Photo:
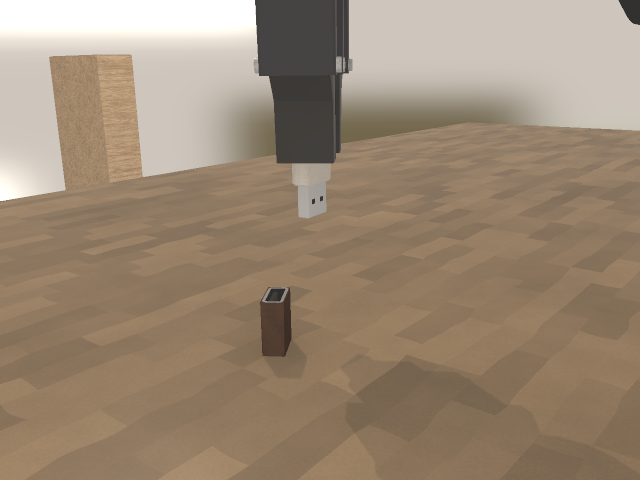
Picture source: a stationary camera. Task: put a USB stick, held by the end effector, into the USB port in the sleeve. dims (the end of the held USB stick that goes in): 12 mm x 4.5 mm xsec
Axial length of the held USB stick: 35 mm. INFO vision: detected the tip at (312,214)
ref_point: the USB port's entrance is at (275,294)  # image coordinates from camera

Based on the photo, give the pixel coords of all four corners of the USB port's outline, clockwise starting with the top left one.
(271,288), (285,288), (279,301), (264,301)

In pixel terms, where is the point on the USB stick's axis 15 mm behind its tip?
(311,173)

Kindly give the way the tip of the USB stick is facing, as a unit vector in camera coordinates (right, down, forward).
[0.02, 0.96, 0.27]

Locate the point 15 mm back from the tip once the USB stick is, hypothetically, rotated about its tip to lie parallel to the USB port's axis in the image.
(311,173)

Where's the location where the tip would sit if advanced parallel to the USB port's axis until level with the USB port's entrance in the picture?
(313,274)

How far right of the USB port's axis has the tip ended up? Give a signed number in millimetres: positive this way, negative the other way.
+13.8

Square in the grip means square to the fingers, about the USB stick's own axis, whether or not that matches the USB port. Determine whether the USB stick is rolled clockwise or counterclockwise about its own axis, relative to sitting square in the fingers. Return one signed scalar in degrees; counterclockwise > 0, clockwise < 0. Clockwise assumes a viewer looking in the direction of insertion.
-27

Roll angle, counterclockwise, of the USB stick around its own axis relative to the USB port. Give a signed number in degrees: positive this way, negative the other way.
-27

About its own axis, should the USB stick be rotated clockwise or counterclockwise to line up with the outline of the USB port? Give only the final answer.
Counterclockwise

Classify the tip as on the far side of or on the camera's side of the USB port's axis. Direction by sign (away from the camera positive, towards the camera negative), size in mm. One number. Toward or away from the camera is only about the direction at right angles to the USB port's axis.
+20.4

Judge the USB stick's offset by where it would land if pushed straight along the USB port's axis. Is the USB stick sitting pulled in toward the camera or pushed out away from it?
Pushed out away from the camera, 20.4 mm.
